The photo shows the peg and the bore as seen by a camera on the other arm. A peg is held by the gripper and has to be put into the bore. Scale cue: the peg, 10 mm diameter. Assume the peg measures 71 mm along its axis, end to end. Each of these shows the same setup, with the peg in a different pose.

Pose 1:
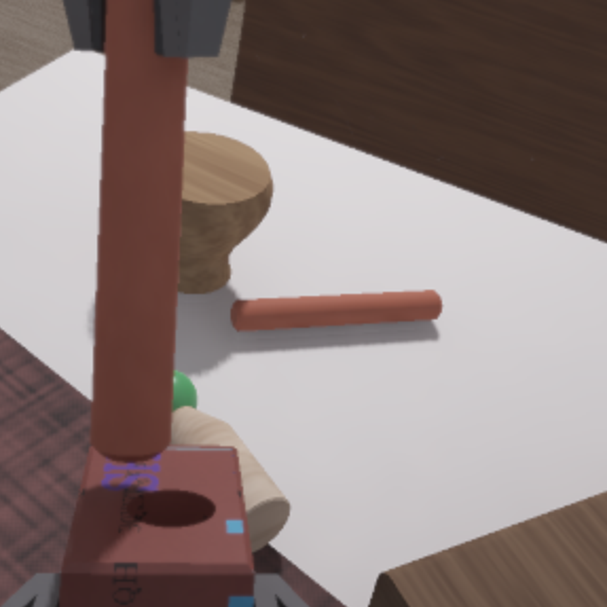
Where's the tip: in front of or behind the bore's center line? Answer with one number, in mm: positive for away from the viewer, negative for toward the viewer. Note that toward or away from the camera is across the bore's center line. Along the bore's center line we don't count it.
5.3
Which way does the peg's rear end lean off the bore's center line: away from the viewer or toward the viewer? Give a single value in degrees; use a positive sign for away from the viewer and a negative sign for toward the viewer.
0
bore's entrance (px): (171, 507)
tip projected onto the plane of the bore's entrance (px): (128, 489)
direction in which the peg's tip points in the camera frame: [-0.05, 0.99, 0.09]

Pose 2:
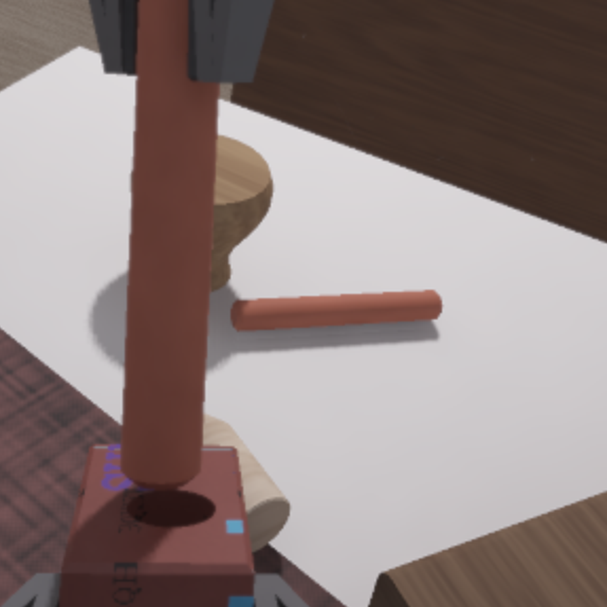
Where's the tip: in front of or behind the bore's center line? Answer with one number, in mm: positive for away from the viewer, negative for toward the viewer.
3.5
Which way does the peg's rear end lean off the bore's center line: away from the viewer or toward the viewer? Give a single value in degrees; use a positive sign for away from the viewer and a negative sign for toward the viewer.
0
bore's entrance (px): (171, 507)
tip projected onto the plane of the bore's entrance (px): (159, 495)
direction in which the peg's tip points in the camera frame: [-0.05, 0.99, 0.09]

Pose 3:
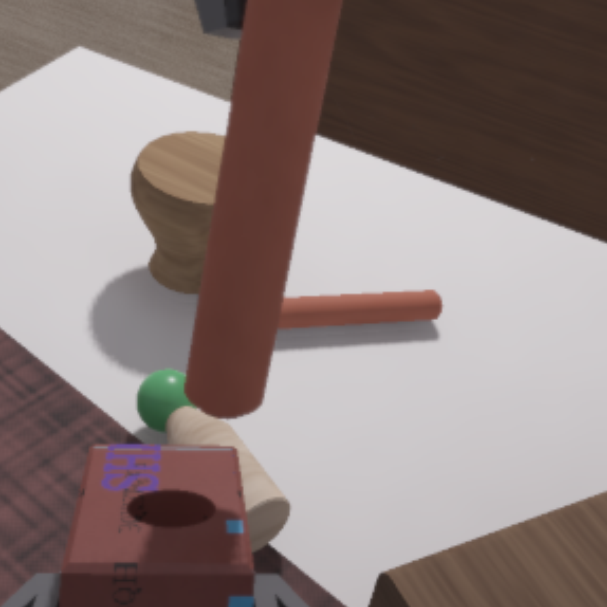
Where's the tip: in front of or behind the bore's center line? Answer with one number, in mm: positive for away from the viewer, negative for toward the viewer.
4.4
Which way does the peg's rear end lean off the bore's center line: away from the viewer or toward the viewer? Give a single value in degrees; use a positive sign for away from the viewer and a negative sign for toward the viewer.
-17
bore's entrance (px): (171, 507)
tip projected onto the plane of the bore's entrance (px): (217, 493)
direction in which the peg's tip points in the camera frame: [-0.17, 0.92, 0.36]

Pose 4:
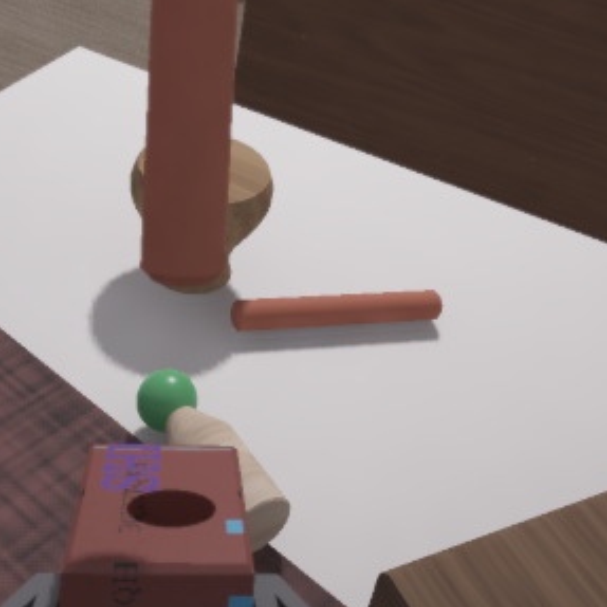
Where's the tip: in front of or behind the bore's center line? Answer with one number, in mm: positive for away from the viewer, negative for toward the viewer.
0.0
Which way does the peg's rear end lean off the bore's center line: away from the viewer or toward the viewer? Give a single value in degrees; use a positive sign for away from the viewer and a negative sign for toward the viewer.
0
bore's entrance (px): (171, 507)
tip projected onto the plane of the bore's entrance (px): (171, 507)
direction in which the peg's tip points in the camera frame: [-0.05, 0.99, 0.09]

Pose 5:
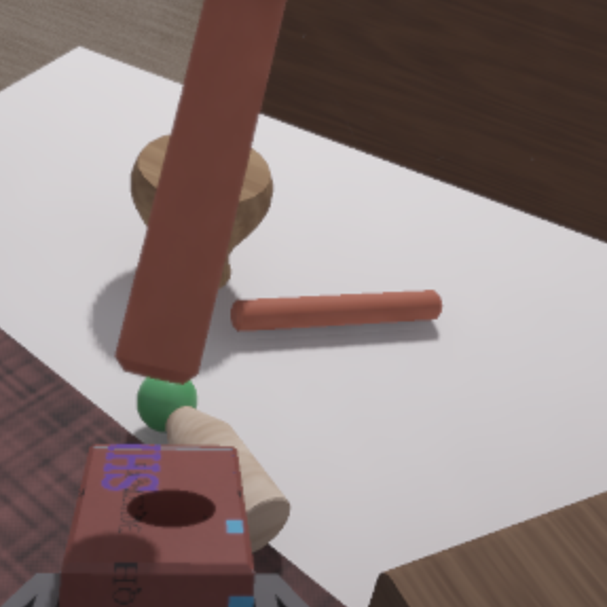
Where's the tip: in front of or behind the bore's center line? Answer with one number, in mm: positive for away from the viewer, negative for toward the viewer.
-2.5
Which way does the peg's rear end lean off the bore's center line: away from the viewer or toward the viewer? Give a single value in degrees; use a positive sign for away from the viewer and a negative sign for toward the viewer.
16
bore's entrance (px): (171, 507)
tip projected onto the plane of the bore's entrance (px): (147, 516)
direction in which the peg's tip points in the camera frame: [-0.22, 0.96, -0.19]

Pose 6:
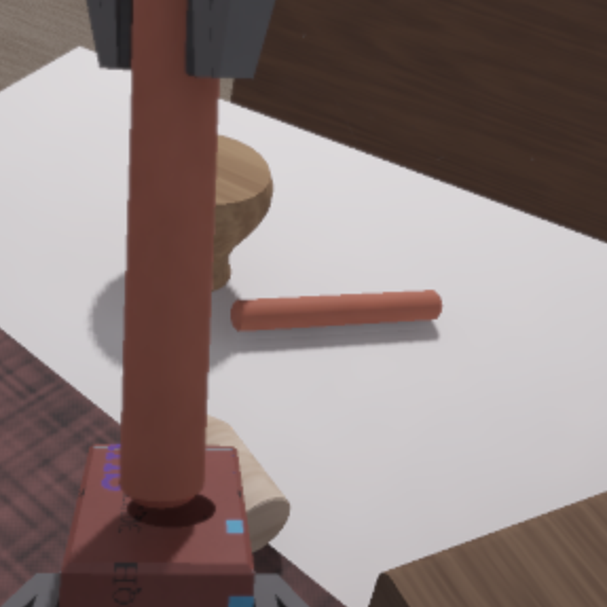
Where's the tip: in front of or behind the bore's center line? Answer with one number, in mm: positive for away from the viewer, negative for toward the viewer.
-2.9
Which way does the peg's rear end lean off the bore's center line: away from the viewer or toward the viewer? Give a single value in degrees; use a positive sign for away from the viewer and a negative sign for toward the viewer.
0
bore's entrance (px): (171, 507)
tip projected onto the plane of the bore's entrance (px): (160, 518)
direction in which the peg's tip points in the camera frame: [-0.04, 0.99, 0.10]

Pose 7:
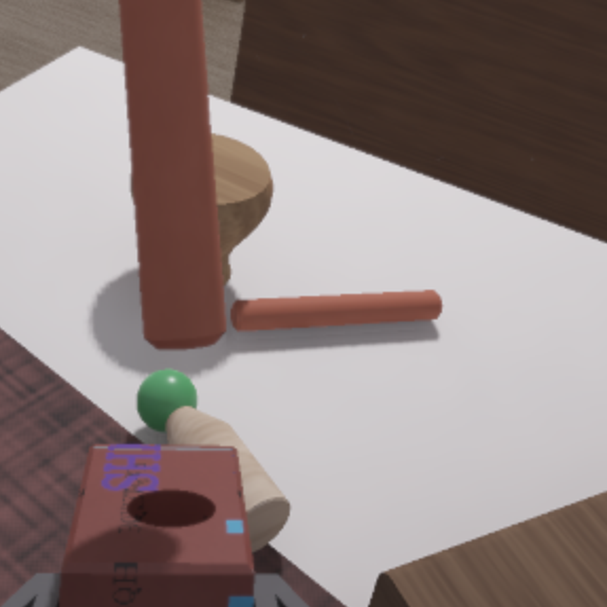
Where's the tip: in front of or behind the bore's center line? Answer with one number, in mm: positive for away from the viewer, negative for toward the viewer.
1.3
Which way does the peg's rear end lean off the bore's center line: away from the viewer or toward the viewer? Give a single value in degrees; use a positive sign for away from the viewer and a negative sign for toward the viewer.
8
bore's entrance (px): (171, 507)
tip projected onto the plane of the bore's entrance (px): (178, 503)
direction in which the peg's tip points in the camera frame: [0.08, 1.00, -0.04]

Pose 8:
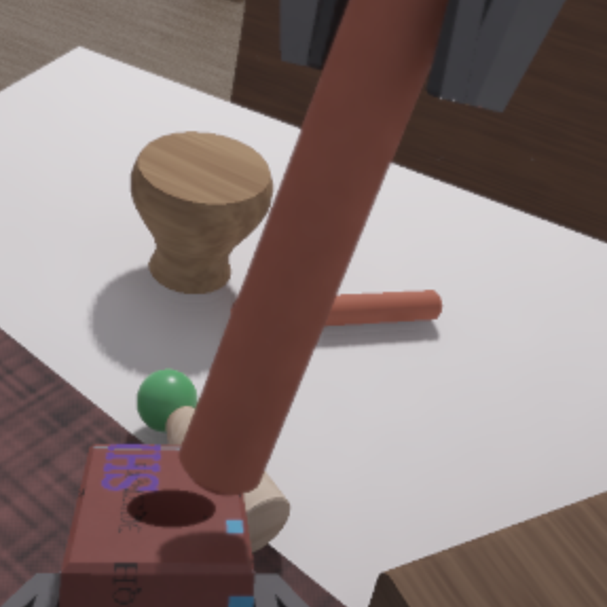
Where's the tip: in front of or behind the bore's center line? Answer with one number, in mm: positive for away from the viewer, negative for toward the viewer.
-5.7
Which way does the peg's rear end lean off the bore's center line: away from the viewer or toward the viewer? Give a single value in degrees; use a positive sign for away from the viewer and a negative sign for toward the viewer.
-13
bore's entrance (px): (171, 507)
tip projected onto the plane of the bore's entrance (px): (213, 529)
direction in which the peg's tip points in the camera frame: [-0.34, 0.90, 0.29]
